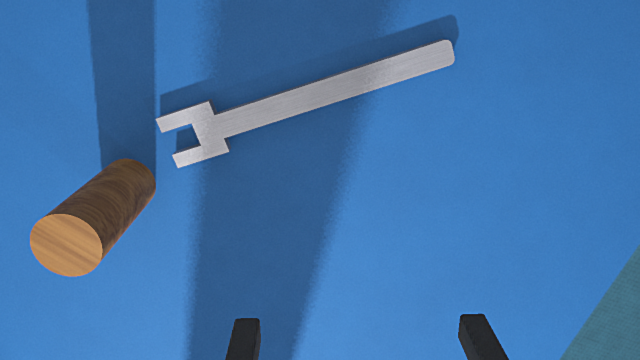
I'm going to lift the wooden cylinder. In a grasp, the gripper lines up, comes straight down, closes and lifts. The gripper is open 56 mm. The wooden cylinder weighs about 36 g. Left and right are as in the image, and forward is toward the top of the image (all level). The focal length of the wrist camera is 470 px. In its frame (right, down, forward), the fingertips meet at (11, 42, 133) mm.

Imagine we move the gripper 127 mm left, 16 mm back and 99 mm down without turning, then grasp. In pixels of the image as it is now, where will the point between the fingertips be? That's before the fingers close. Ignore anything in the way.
(79, 225)

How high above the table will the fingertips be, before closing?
56 mm

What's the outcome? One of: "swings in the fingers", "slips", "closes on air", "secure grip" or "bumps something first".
secure grip
